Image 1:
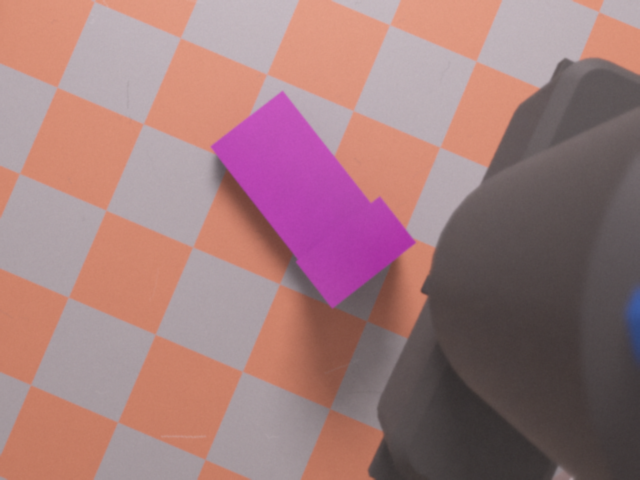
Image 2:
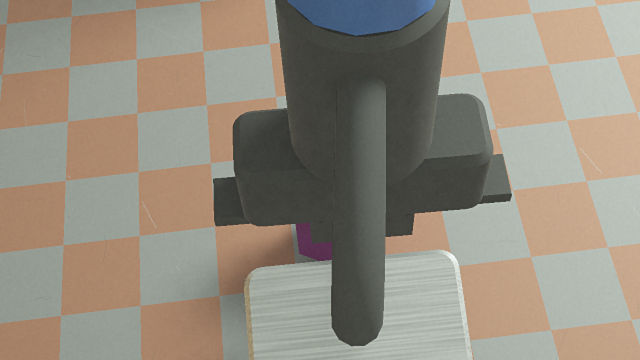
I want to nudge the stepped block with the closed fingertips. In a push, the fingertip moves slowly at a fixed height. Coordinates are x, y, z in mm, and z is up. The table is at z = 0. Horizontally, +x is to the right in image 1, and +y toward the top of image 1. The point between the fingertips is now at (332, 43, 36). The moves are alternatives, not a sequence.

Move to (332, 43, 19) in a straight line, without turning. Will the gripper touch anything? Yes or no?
No

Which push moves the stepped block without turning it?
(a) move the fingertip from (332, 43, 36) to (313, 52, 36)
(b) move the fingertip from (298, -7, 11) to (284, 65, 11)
(a)

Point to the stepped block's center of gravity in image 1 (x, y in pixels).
(326, 220)

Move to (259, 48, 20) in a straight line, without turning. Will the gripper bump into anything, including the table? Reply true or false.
true

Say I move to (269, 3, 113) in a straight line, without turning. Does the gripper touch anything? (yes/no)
no
